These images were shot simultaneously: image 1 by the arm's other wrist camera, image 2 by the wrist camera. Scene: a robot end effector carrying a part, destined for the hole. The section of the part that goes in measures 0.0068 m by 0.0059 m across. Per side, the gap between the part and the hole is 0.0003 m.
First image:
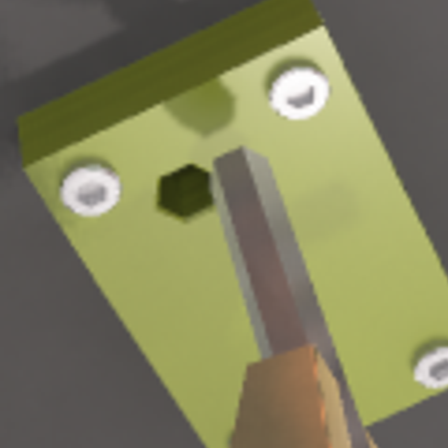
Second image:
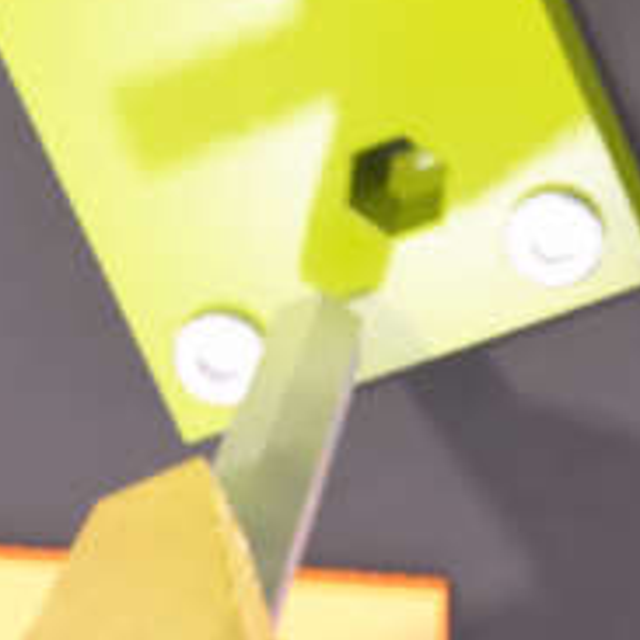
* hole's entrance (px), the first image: (188, 193)
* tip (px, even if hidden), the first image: (238, 170)
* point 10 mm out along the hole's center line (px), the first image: (202, 246)
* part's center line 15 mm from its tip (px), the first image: (265, 254)
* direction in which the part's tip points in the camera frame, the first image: [-0.15, -0.37, 0.92]
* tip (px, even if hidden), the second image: (319, 333)
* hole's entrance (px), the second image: (395, 189)
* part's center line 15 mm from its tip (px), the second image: (285, 427)
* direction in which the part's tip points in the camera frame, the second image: [0.16, -0.25, 0.95]
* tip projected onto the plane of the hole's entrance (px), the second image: (334, 291)
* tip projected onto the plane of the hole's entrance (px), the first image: (225, 131)
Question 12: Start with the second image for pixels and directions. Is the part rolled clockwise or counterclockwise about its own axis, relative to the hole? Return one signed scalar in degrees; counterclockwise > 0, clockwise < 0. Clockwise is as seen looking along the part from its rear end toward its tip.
1
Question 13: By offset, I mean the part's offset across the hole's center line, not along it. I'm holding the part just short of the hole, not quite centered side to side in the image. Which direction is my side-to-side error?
Leftward.
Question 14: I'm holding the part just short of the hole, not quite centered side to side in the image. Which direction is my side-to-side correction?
Rightward.
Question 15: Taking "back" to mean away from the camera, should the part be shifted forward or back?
forward
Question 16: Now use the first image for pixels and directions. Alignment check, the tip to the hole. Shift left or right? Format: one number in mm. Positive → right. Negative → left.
-5.9
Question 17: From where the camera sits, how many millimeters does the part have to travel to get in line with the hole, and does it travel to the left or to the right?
5.9 mm, to the left
